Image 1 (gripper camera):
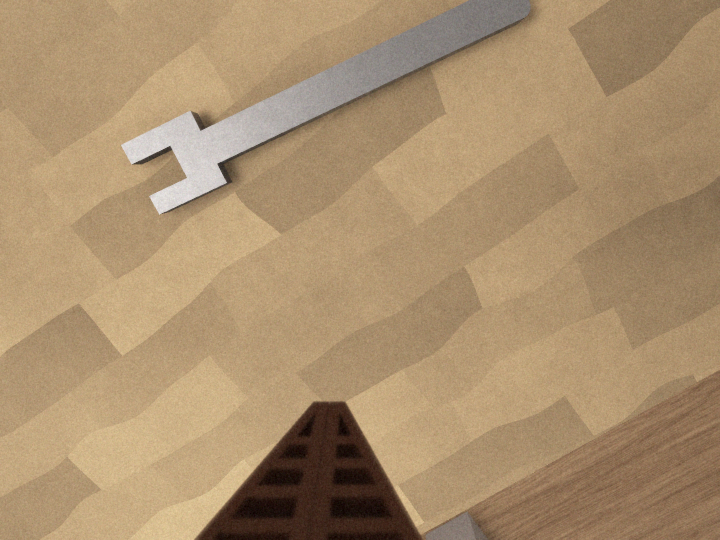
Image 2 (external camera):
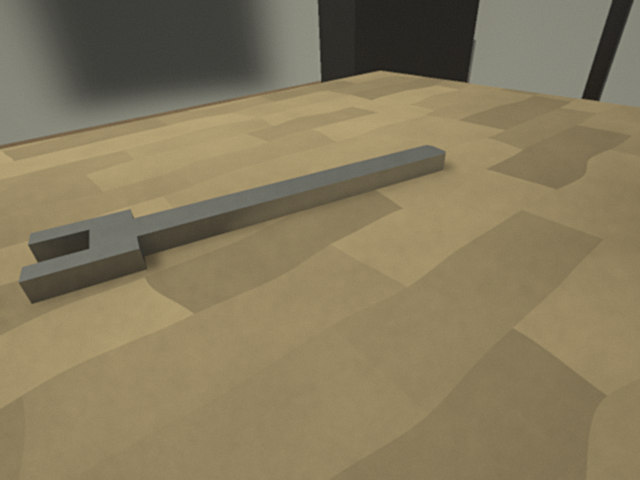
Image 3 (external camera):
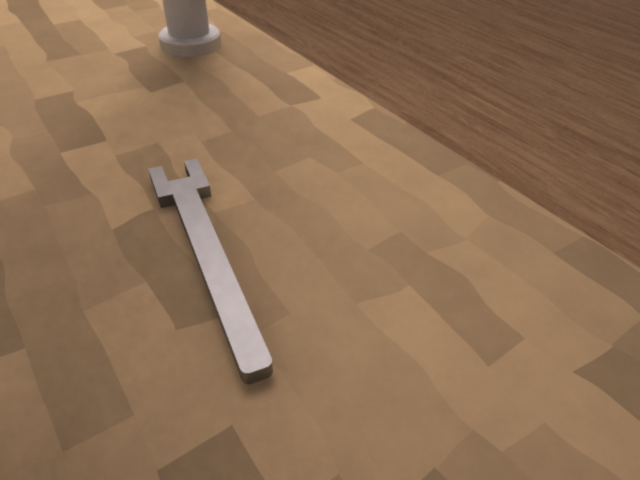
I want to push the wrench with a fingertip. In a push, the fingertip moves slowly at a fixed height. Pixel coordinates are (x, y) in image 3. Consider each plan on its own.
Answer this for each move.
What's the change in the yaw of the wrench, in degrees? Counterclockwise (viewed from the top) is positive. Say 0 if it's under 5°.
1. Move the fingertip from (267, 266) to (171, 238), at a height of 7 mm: -17
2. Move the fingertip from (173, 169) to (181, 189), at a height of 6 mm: 0
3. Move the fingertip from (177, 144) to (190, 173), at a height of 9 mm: 0
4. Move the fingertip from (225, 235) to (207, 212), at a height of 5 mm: 0
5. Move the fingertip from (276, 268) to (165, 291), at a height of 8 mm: -25
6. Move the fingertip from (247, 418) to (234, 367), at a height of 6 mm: 0
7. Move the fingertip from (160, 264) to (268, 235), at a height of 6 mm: 30
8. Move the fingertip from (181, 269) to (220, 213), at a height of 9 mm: 0
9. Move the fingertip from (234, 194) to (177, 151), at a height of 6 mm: 0
